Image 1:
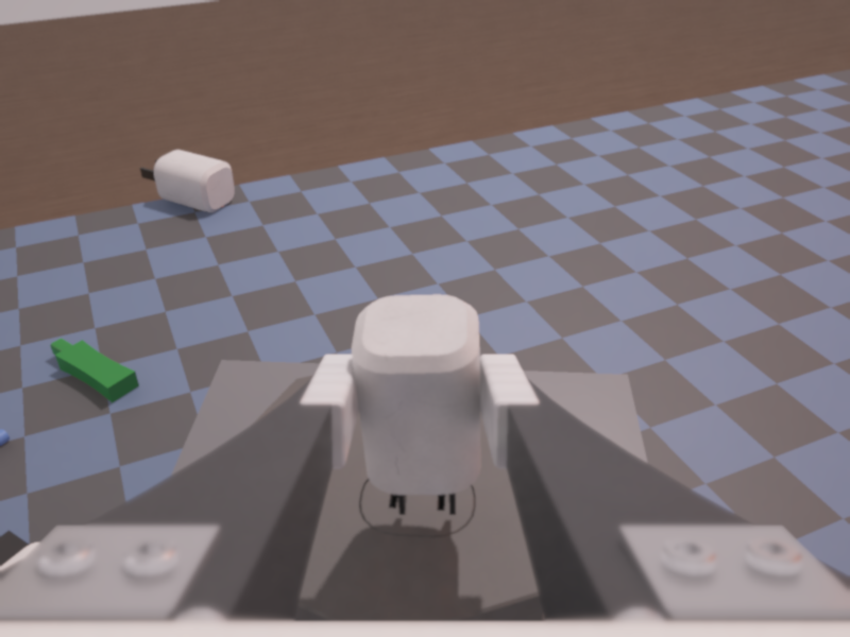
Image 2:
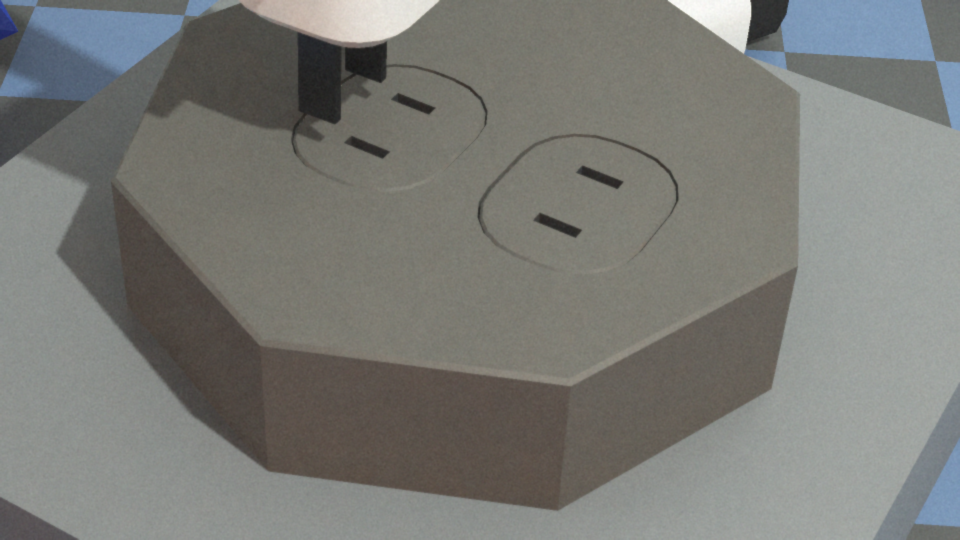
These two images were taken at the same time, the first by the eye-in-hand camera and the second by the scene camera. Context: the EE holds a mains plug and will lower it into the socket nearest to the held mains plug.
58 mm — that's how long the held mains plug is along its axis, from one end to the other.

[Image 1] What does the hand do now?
Tilt the mains plug's top 2.4 degrees right, pivoting on its bottom. Shift the mains plug 3 mm left and 7 mm away from the camera. Then slide it straight in.
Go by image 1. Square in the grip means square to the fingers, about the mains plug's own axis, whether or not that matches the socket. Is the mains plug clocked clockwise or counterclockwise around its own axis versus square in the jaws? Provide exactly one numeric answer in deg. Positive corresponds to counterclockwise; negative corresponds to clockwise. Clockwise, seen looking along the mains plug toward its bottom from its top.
-2.1
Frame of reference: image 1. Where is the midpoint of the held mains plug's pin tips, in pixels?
(427, 506)
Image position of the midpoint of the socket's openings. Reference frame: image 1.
(417, 499)
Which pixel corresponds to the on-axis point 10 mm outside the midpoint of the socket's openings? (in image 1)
(417, 472)
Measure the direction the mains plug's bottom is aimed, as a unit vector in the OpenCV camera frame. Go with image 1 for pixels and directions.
[0.05, 0.82, 0.58]
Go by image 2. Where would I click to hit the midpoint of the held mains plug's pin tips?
(342, 96)
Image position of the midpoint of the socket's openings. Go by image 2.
(390, 125)
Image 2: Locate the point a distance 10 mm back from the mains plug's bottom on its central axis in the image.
(343, 38)
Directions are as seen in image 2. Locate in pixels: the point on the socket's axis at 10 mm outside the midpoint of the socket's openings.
(390, 70)
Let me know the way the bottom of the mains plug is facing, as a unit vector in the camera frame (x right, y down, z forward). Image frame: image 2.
[-0.06, 0.76, 0.64]
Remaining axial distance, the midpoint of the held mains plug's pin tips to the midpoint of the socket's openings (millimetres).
5 mm
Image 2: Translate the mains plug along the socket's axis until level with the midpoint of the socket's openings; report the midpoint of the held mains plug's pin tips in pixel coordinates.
(343, 121)
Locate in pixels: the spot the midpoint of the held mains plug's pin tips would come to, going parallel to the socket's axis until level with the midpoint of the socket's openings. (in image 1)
(427, 518)
